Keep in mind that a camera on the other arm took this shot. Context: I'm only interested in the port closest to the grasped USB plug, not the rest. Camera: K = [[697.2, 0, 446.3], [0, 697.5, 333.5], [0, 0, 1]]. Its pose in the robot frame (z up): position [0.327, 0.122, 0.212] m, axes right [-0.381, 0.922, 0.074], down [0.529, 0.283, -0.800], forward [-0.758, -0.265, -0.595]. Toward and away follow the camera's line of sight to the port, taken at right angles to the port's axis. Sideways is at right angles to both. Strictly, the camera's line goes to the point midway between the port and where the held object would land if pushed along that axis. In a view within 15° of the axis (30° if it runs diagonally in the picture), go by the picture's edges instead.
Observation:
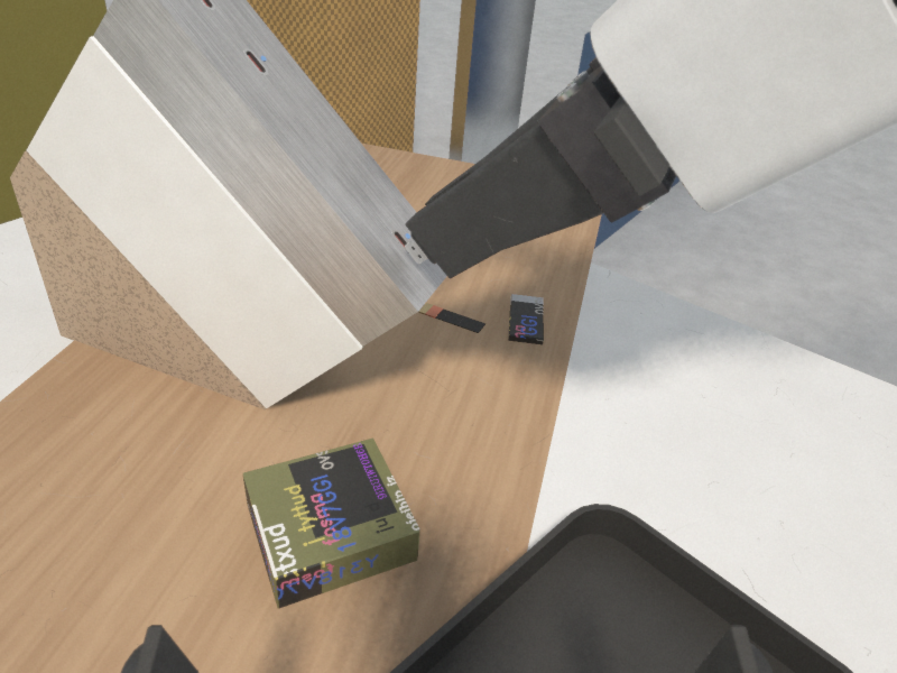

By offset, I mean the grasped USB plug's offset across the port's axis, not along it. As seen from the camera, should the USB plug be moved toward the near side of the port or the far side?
far
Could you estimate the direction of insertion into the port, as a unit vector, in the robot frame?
[0.00, -0.68, -0.73]
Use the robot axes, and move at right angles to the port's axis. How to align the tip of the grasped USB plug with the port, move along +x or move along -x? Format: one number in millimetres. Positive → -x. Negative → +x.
5.0
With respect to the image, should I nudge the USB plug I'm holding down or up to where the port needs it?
up
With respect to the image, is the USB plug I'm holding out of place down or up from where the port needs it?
down
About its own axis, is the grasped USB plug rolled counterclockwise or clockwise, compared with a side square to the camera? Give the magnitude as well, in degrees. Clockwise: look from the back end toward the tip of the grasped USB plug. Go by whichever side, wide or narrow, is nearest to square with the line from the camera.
counterclockwise, 7°
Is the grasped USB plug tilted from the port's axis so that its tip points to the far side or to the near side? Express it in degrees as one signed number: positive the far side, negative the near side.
6
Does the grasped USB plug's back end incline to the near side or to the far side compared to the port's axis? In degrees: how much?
near side, 6°
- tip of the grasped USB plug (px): (412, 254)
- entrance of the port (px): (402, 241)
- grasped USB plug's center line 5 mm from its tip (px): (421, 248)
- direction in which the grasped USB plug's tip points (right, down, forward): [-0.65, 0.33, 0.69]
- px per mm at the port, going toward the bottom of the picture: 2.8
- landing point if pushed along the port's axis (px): (405, 259)
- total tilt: 6°
